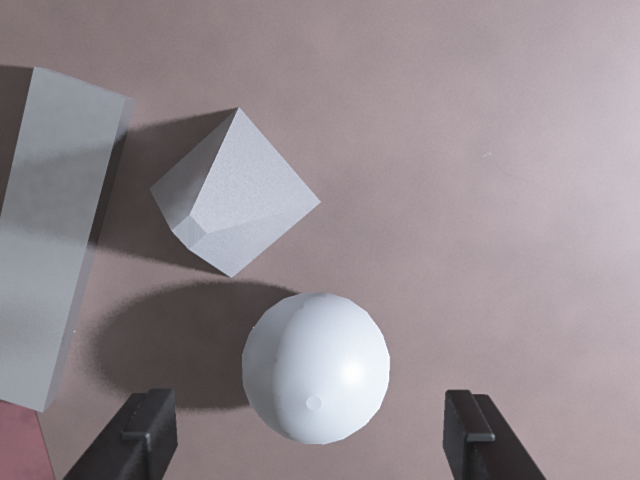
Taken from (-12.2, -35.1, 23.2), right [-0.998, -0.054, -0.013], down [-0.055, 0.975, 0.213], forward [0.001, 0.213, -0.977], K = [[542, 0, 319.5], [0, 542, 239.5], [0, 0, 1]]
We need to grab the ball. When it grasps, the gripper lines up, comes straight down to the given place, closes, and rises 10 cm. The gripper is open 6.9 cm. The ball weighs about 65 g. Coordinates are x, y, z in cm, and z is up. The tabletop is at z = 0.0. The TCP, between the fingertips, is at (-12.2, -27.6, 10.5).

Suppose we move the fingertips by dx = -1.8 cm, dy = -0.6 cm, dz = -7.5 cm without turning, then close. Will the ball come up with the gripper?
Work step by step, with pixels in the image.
Open fingertips: (273, 305) and (449, 305)
Their height above the table: 3.0 cm
Way in: a finger hits the ball at (267, 340).
Answer: No

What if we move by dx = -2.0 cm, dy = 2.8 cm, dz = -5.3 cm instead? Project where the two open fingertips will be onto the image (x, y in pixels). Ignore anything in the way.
(269, 412) and (458, 413)

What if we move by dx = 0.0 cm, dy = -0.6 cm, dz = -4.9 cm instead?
(215, 325) and (415, 325)

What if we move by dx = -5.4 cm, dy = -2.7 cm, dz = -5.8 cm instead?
(372, 270) and (569, 270)

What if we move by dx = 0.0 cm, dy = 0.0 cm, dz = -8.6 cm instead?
(232, 307) and (399, 307)
